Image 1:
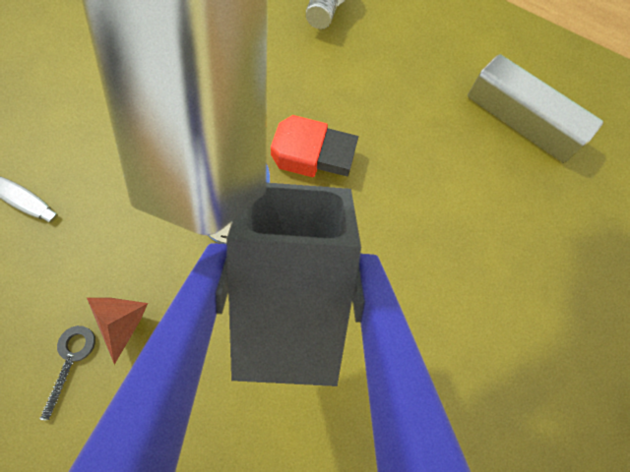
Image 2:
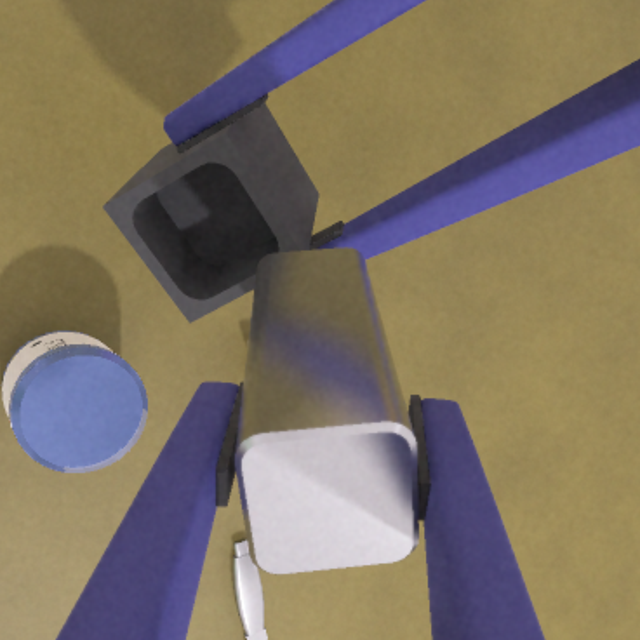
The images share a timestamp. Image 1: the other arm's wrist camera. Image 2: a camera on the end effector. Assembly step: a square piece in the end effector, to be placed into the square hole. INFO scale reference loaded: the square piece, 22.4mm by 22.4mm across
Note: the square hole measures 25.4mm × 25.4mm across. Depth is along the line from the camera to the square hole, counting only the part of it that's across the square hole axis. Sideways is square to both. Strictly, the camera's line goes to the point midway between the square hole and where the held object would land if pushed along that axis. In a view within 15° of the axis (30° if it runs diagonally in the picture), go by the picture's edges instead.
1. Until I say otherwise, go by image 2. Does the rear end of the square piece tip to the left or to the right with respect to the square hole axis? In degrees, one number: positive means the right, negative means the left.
4
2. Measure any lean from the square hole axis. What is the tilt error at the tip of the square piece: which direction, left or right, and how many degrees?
Left, 4°
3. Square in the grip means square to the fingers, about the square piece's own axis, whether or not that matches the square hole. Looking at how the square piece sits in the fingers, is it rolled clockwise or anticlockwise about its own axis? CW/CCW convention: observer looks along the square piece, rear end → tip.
anticlockwise
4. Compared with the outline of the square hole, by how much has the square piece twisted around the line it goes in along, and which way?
Clockwise, 26°.
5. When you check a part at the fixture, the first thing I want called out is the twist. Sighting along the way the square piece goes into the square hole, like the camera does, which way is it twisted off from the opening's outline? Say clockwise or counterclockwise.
clockwise
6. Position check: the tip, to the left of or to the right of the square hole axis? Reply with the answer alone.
right
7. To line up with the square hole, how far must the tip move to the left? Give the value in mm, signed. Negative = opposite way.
25.6
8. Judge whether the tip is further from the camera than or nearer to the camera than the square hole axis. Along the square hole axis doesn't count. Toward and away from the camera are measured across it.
further
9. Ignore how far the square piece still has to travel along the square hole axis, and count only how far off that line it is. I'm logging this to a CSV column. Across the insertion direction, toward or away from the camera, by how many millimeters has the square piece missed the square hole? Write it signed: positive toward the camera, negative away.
-1.9
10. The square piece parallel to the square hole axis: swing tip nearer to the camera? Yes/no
yes
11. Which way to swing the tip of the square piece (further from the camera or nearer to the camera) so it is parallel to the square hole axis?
nearer
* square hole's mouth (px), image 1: (296, 210)
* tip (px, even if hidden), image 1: (201, 197)
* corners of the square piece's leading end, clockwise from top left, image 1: (128, 205), (194, 165), (267, 190), (210, 238)
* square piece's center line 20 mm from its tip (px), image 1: (191, 107)
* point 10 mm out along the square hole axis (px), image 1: (299, 175)
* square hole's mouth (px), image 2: (206, 234)
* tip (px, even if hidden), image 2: (314, 300)
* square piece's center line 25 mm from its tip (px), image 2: (318, 352)
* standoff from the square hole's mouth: 9.7 mm
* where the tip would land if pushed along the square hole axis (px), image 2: (317, 281)
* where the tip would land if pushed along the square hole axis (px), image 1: (203, 235)
